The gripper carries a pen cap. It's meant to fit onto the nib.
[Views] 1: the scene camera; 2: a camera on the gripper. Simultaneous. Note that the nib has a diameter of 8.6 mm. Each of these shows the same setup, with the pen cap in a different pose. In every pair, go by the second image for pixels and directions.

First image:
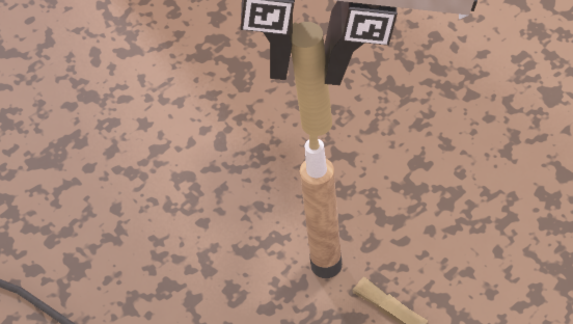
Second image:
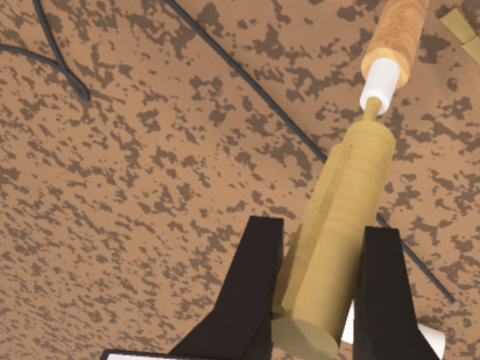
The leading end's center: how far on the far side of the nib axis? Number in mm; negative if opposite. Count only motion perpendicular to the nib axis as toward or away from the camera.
0
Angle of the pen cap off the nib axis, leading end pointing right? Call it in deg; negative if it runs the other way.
+1
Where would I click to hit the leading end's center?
(370, 140)
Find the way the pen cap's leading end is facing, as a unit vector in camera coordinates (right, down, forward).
[0.26, -0.62, 0.74]
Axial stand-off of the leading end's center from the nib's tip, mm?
4 mm

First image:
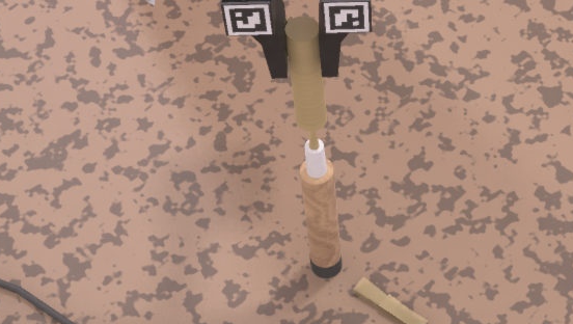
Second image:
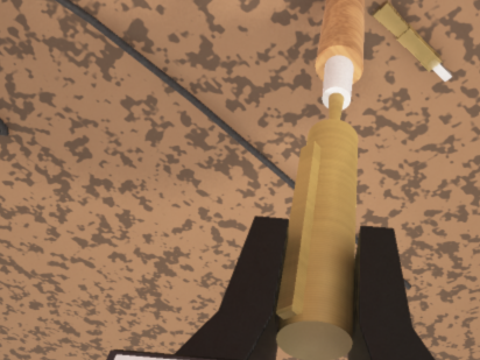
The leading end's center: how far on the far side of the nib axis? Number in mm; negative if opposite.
0
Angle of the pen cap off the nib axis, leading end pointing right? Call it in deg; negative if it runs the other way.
0
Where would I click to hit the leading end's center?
(332, 138)
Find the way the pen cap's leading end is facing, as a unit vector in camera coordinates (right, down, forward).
[0.05, -0.63, 0.78]
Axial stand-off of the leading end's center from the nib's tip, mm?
6 mm

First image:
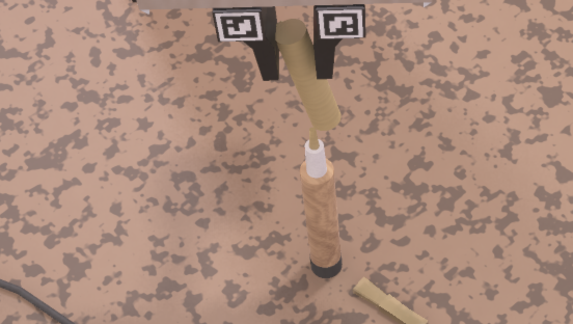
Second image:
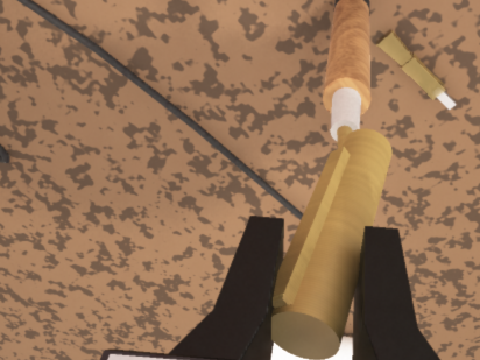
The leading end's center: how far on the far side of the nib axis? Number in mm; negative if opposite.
-4
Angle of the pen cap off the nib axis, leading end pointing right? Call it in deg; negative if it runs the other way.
+11
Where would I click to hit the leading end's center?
(367, 149)
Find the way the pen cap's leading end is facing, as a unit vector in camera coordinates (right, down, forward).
[0.24, -0.56, 0.79]
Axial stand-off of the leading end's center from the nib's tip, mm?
1 mm

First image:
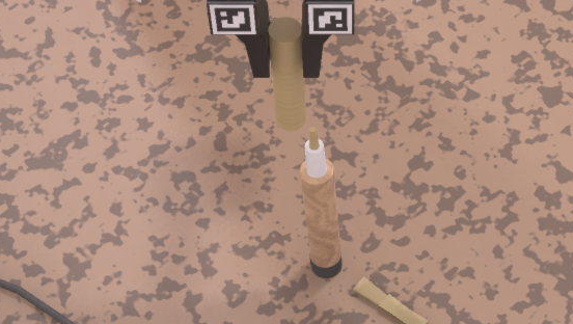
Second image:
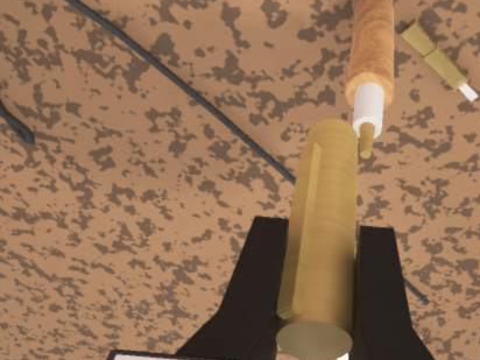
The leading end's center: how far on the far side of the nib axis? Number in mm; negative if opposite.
-5
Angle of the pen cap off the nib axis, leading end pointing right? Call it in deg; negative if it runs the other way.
-2
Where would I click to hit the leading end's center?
(332, 138)
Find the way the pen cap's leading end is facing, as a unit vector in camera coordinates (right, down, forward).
[0.05, -0.63, 0.78]
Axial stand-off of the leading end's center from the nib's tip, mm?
1 mm
